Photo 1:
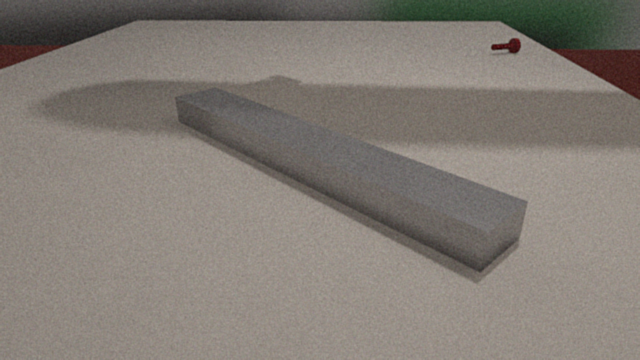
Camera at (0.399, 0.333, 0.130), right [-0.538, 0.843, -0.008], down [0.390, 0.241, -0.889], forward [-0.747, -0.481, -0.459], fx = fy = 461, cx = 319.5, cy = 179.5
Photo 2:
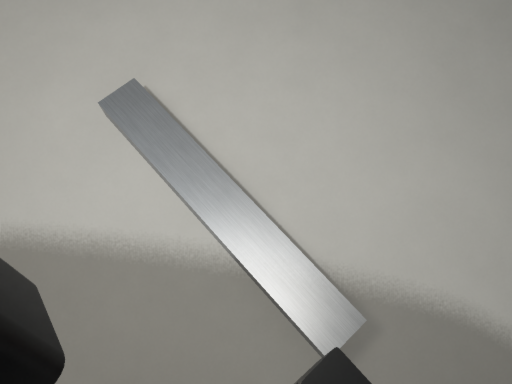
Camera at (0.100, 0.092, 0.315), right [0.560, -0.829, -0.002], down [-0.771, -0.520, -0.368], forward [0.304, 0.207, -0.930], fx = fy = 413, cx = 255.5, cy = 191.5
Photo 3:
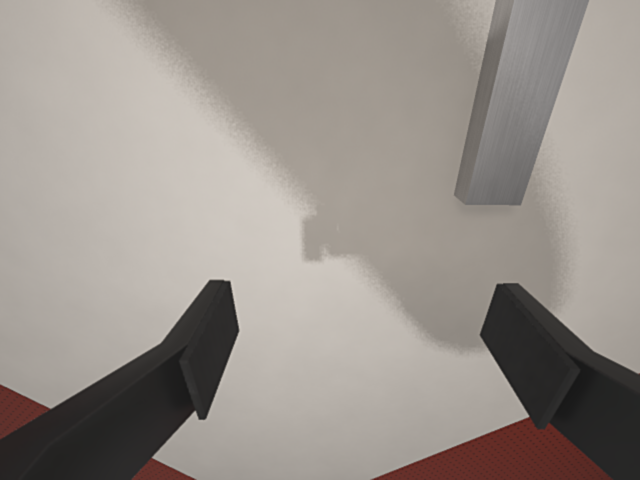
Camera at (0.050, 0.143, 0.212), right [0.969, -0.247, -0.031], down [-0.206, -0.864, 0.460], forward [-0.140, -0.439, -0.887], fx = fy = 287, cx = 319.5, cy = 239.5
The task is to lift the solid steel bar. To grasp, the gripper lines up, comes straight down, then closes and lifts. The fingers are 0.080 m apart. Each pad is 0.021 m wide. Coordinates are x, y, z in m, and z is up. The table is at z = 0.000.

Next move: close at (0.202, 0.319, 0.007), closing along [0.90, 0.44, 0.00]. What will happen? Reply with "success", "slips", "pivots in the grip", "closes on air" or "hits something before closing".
slips
